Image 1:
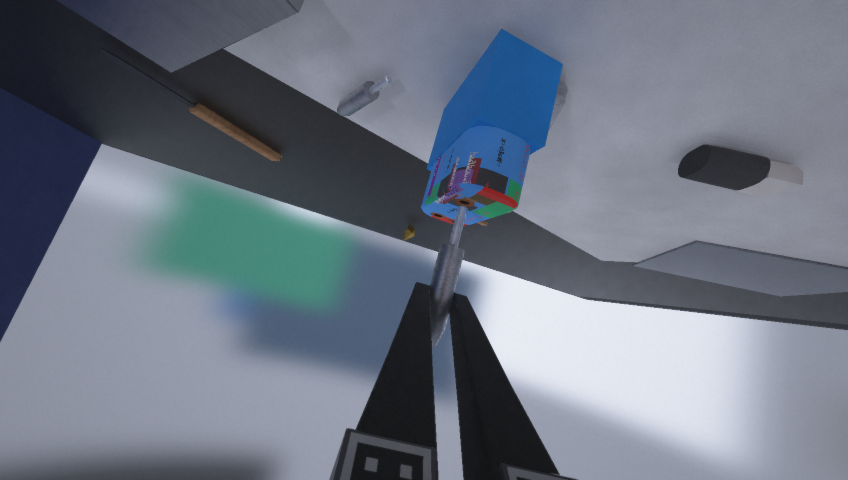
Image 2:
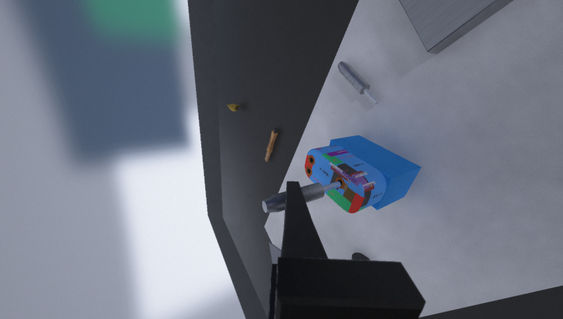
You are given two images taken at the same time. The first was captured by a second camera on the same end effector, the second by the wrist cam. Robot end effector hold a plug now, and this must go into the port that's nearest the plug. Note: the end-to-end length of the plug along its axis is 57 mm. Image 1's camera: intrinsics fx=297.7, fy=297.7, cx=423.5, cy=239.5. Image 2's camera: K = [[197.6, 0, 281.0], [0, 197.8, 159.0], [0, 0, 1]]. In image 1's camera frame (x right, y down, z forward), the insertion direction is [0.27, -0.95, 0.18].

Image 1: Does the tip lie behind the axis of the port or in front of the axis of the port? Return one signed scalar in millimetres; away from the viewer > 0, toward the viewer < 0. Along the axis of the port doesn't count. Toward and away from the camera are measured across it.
-1.7
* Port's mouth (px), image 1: (464, 202)
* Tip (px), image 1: (463, 206)
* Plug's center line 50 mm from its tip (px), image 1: (432, 325)
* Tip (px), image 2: (339, 184)
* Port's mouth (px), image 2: (339, 182)
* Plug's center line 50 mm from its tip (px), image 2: (276, 203)
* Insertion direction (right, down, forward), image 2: [0.85, -0.17, 0.50]
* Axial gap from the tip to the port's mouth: 2.4 mm
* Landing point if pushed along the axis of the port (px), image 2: (341, 183)
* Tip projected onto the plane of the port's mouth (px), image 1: (464, 201)

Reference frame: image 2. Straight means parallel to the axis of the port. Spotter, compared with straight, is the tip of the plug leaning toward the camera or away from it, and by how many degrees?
Toward the camera, 2°
